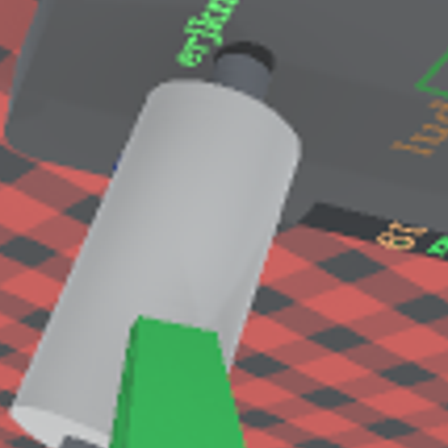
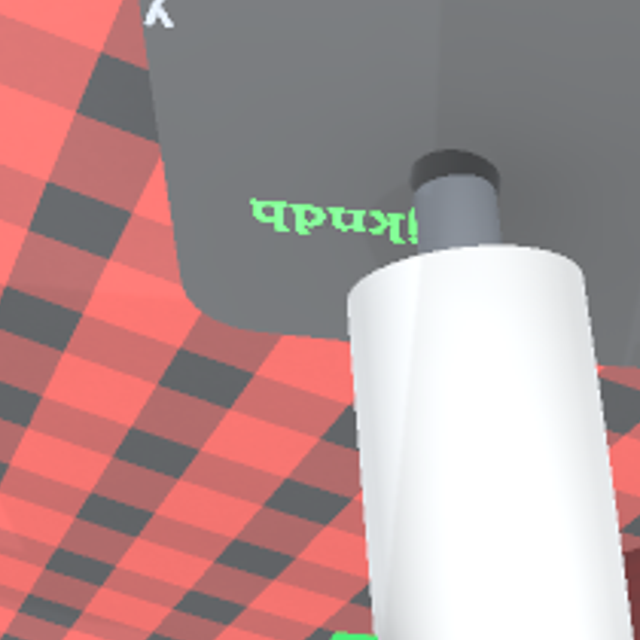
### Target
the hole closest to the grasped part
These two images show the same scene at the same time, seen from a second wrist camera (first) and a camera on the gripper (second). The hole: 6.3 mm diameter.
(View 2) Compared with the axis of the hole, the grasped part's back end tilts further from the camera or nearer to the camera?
further
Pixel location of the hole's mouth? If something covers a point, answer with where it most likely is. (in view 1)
[243, 62]
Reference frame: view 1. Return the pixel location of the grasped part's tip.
[244, 69]
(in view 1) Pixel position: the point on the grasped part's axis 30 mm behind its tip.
[136, 348]
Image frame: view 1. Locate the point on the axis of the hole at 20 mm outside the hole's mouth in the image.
[247, 238]
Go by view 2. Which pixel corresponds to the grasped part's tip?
[453, 192]
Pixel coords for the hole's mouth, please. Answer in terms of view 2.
[455, 181]
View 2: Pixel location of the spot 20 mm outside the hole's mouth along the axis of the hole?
[425, 437]
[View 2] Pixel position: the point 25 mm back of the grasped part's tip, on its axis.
[495, 563]
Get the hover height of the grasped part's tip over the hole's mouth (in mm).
1.0 mm
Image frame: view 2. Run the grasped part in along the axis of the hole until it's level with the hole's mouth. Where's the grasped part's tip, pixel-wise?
[455, 181]
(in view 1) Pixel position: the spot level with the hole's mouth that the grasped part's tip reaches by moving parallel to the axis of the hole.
[243, 62]
